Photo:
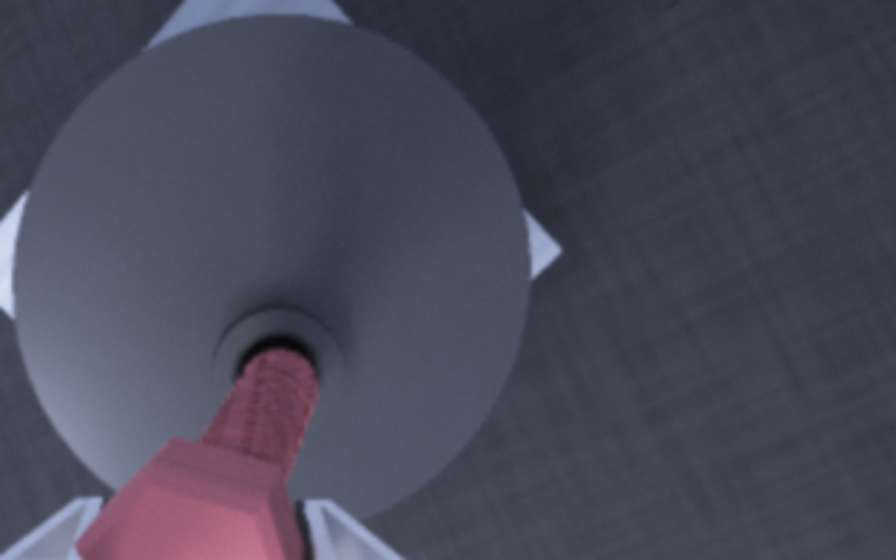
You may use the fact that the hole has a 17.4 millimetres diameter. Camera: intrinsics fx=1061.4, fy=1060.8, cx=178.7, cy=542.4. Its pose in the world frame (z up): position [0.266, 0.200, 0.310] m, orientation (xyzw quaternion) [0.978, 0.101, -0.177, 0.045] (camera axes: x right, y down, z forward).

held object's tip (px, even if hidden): (280, 386)
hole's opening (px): (277, 376)
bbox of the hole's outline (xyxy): [237, 335, 318, 415]
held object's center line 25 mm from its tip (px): (264, 417)
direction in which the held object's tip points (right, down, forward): [0.20, -0.37, 0.91]
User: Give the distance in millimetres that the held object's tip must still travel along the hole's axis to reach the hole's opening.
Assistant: Can't tell exactly from nearly end-on: roughly 3 to 28 mm. A look from the side would settle it.
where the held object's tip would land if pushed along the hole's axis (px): (278, 377)
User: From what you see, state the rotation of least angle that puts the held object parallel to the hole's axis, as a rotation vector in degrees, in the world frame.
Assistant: [-1, 9, 3]
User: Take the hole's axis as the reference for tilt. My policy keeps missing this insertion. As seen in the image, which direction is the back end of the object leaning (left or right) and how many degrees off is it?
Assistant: Left, 9.9 degrees
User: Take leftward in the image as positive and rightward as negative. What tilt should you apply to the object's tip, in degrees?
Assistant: 9.9°
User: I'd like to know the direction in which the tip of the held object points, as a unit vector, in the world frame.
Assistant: [-0.20, 0.28, -0.94]
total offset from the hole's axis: 0.3 mm
